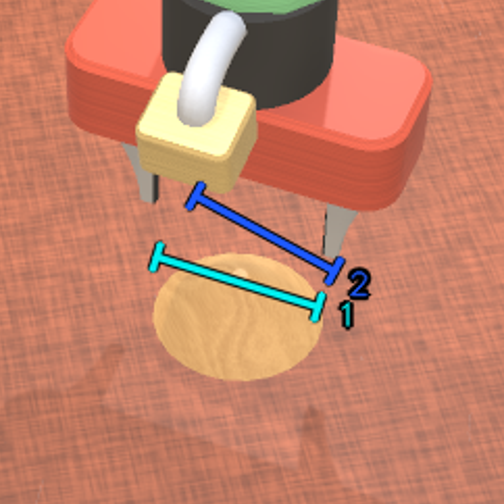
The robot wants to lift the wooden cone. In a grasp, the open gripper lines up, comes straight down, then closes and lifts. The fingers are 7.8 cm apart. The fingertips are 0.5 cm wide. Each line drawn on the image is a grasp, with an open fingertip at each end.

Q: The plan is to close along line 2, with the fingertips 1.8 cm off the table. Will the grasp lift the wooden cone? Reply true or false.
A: false
